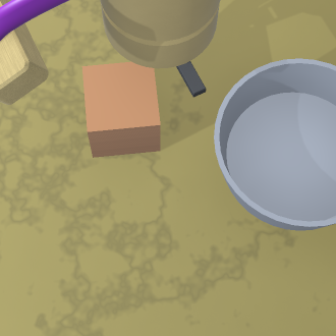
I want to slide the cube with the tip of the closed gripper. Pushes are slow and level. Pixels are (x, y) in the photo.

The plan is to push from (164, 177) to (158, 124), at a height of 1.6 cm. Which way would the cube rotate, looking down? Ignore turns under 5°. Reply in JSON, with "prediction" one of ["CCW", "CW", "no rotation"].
{"prediction": "CCW"}
